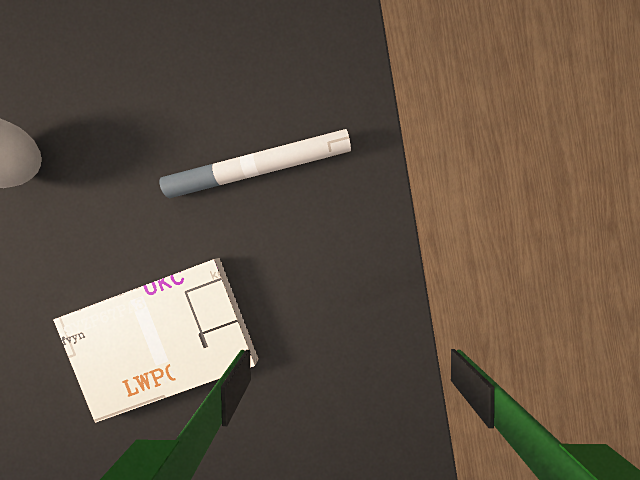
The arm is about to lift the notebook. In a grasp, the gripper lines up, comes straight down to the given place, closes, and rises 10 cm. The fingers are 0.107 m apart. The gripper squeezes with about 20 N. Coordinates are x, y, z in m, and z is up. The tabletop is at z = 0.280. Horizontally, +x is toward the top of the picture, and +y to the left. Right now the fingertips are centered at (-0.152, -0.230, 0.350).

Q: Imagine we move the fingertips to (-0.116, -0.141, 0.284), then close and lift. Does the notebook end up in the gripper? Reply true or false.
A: false
